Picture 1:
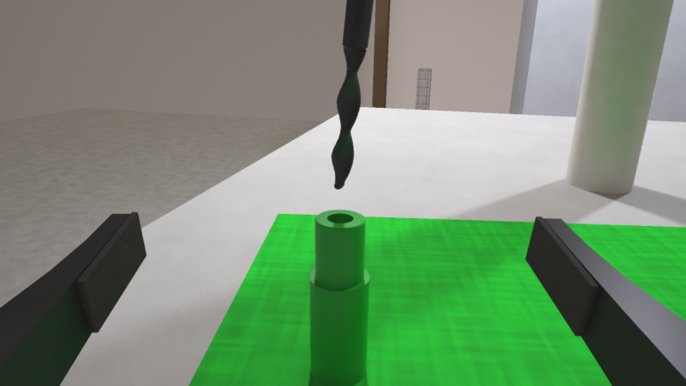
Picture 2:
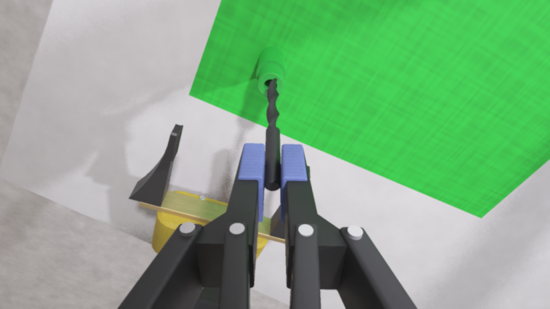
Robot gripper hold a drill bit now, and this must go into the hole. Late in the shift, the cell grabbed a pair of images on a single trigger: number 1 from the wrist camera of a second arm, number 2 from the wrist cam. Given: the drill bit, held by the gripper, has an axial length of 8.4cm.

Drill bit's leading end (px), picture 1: [339, 184]
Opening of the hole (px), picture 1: [340, 218]
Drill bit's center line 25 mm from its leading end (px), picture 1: [347, 115]
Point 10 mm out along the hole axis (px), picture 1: [340, 190]
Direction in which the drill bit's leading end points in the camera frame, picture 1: [-0.09, 0.86, 0.50]
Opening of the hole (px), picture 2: [270, 85]
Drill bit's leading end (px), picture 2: [273, 82]
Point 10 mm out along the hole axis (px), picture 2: [270, 91]
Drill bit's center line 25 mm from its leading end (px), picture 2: [273, 106]
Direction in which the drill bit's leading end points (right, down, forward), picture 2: [0.00, -0.71, 0.70]
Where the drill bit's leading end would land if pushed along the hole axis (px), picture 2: [273, 77]
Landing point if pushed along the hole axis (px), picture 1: [339, 211]
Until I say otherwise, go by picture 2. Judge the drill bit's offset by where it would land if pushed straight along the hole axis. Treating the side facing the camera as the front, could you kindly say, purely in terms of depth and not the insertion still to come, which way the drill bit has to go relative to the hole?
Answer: Toward the back
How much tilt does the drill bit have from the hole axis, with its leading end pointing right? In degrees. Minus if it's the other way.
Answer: -1
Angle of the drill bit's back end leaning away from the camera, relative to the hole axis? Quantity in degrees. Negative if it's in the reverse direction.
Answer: +12
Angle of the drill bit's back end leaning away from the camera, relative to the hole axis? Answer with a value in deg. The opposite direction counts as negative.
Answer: +12
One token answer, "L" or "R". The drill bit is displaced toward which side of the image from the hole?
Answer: R
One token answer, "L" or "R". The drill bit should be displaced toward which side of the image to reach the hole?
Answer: L
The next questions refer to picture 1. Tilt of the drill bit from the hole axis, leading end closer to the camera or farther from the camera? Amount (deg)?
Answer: 11° farther
